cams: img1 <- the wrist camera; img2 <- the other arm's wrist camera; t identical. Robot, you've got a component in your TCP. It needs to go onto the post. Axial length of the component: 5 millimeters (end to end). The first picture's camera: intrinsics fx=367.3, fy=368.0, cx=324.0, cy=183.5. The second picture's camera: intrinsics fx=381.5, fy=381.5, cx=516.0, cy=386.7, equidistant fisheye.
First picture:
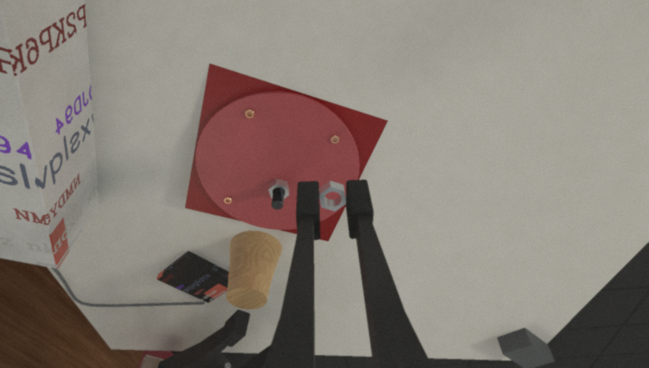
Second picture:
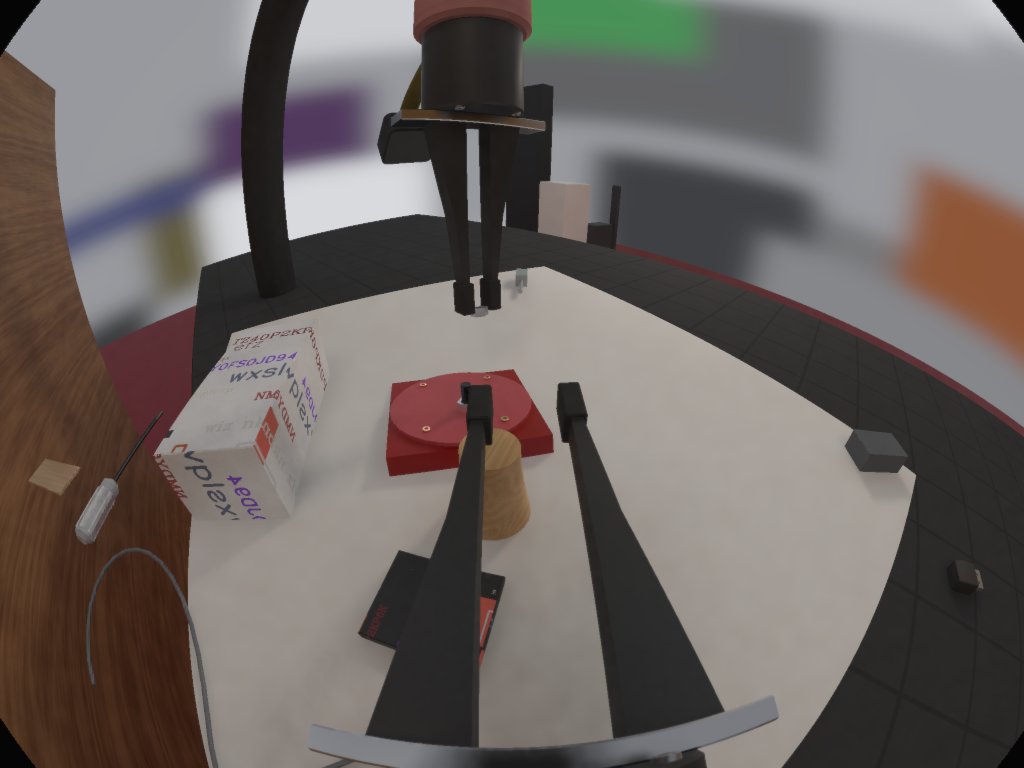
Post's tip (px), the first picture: (277, 205)
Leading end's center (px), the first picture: (332, 192)
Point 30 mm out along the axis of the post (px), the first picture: (271, 250)
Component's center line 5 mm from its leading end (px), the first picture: (332, 199)
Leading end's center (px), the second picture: (479, 315)
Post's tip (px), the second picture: (465, 383)
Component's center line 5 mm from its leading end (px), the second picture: (478, 307)
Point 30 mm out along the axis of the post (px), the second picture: (461, 331)
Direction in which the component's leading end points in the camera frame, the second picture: [0.08, 0.93, 0.36]
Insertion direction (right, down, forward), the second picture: [0.01, 0.89, 0.45]
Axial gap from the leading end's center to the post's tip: 27.4 mm
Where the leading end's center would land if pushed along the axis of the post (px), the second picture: (481, 357)
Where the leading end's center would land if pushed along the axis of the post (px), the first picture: (329, 155)
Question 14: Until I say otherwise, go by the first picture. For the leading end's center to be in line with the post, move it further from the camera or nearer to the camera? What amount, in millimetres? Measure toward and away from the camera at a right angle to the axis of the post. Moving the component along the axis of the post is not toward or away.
30.0 mm further
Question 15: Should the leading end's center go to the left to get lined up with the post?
Yes
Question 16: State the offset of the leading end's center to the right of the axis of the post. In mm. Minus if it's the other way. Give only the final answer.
23.8
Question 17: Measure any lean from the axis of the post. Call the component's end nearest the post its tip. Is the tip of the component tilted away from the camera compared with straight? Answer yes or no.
yes
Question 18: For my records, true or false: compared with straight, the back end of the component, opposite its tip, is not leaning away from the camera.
True
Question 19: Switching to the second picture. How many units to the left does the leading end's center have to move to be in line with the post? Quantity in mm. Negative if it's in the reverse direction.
10.4
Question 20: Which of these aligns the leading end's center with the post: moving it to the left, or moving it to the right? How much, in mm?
10.4 mm left
